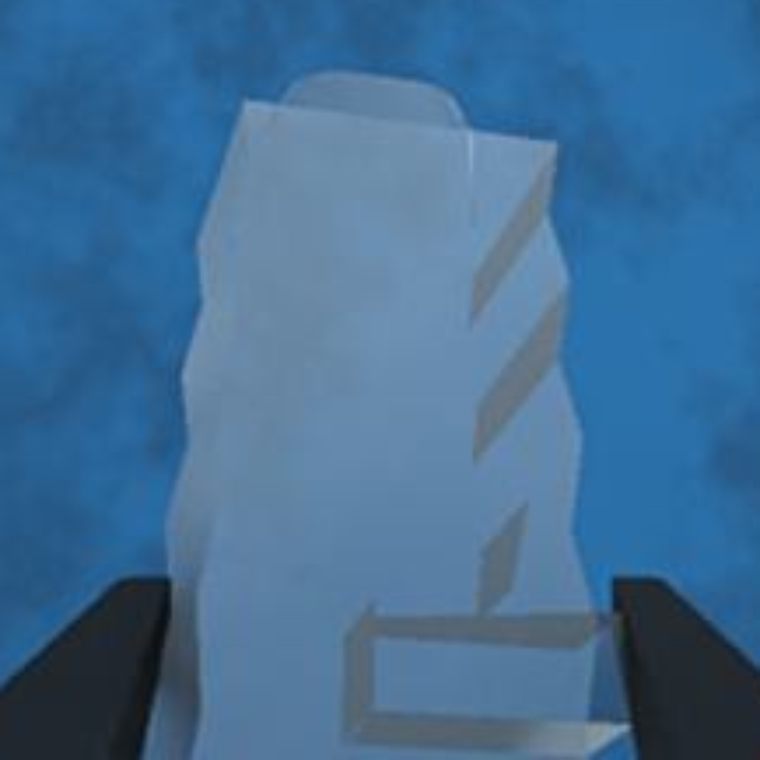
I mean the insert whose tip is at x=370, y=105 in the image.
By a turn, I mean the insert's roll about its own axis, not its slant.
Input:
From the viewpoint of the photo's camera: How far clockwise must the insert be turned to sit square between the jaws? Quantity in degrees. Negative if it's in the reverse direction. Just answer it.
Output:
-14

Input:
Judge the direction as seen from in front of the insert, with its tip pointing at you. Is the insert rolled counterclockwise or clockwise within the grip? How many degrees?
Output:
14 deg counterclockwise
